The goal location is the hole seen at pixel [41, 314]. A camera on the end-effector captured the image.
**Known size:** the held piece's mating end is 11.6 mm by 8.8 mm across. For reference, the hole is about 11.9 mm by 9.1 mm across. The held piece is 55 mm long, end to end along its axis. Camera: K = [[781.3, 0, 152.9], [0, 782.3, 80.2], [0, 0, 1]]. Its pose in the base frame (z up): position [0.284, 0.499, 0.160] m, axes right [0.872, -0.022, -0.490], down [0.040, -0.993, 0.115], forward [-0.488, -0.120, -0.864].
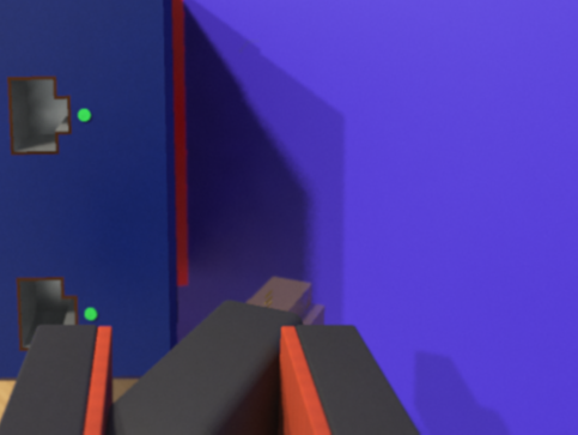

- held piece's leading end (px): (291, 313)
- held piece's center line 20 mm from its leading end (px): (249, 363)
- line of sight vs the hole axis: 24.9°
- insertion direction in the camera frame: [0.01, -0.12, 0.99]
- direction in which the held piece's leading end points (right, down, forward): [0.46, -0.10, 0.88]
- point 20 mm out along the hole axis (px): (20, 371)
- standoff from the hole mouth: 4.0 mm
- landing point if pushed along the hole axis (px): (287, 303)
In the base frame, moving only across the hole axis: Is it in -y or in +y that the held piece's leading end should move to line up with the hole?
-y
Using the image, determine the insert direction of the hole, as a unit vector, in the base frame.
[-0.48, 0.00, -0.88]
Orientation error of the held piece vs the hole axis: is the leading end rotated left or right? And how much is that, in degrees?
26.6° right
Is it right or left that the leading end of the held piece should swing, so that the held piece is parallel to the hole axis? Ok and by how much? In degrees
26.6° left
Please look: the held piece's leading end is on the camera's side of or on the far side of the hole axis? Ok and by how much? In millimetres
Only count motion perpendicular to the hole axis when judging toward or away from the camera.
1.8 mm to the camera's side
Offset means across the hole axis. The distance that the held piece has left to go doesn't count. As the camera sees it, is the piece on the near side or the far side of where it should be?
the near side
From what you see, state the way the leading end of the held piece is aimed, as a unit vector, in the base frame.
[-0.04, -0.02, -1.00]
